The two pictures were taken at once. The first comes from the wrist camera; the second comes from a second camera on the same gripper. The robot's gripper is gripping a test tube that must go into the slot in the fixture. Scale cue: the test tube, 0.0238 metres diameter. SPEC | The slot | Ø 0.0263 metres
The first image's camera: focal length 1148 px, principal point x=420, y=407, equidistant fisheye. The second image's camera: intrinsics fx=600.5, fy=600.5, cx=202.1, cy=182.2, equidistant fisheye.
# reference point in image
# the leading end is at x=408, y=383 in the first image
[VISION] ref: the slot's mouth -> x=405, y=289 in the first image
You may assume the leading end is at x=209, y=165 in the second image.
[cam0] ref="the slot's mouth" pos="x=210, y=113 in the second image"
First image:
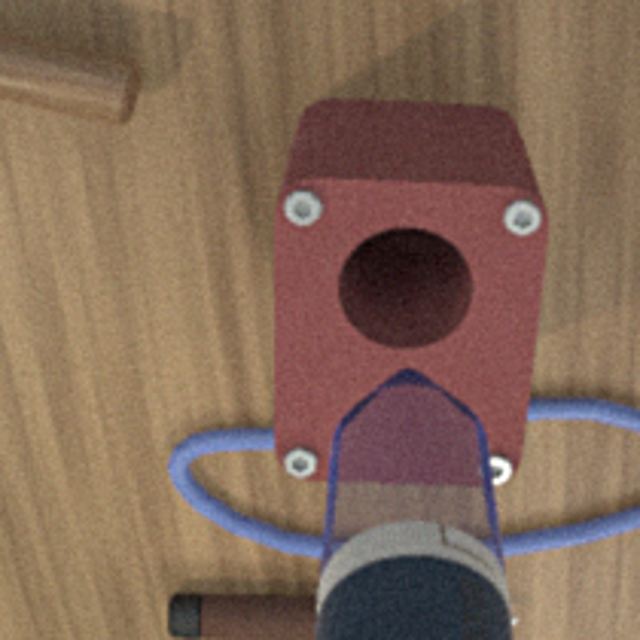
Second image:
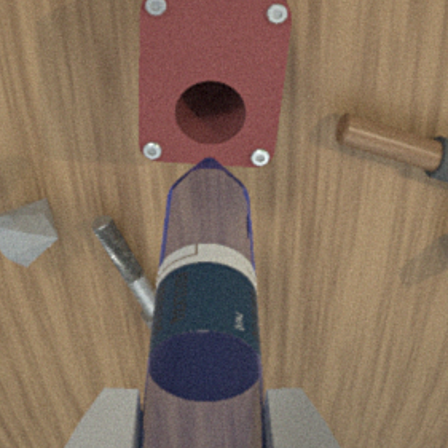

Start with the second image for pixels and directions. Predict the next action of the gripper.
It's lined up and straight, so slide it straight in.
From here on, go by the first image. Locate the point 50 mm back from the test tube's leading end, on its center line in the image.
x=412, y=576
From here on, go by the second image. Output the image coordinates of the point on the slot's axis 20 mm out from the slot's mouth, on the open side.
x=209, y=139
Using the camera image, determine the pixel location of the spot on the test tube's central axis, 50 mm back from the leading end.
x=206, y=270
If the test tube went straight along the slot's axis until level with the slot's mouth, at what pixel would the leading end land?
x=210, y=113
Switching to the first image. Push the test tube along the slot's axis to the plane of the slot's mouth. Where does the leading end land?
x=406, y=289
